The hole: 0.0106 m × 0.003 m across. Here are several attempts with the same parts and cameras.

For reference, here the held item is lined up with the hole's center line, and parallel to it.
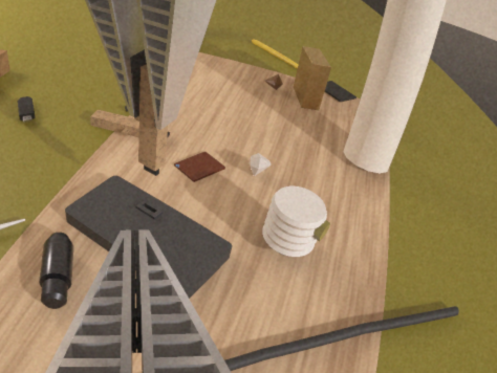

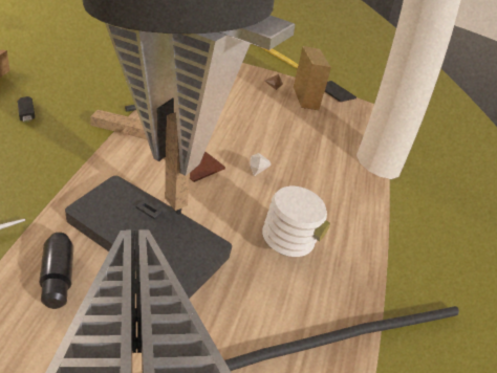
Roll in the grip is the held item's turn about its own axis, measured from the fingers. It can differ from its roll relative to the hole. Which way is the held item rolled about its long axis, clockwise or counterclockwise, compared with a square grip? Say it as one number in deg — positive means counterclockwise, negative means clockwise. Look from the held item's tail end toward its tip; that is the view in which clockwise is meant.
-21
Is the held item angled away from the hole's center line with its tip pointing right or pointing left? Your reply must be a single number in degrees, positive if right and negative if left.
3
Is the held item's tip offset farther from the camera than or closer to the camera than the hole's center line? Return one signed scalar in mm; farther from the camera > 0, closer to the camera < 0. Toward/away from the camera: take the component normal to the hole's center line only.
-0.1
